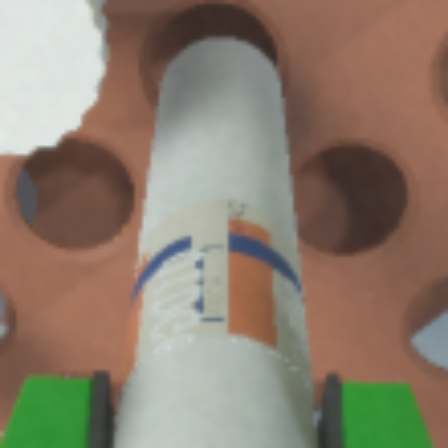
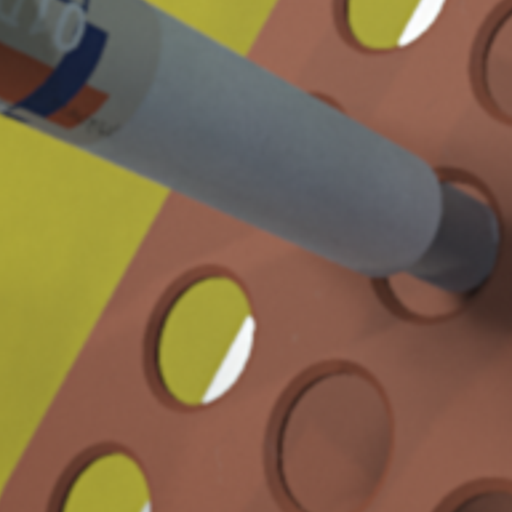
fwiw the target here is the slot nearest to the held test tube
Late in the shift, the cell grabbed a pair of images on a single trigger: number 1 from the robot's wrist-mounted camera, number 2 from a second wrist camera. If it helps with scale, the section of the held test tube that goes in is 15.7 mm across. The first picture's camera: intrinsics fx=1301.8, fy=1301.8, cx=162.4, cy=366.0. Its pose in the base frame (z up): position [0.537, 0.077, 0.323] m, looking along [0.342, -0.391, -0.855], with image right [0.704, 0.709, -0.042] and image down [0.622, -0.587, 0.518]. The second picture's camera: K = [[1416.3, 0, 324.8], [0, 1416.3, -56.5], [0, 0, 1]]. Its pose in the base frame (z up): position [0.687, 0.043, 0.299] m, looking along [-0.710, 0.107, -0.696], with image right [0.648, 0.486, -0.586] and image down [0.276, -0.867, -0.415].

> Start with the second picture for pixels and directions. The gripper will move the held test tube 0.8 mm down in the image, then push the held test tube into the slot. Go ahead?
Yes. It's already straight, so go ahead.
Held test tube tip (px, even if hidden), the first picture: [220, 95]
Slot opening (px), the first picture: [213, 68]
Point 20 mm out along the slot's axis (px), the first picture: [212, 120]
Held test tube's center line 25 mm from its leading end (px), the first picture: [219, 170]
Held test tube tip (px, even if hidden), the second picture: [391, 215]
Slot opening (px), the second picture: [433, 244]
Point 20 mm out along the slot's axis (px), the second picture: [343, 198]
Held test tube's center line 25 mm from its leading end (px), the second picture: [265, 151]
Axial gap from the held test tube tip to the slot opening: 11.1 mm
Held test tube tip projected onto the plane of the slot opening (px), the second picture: [439, 240]
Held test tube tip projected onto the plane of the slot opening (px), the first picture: [220, 67]
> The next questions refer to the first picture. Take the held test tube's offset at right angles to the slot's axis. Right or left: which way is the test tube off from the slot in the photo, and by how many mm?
Right, 1.0 mm
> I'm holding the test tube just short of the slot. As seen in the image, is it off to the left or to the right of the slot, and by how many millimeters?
To the right, 1.0 mm
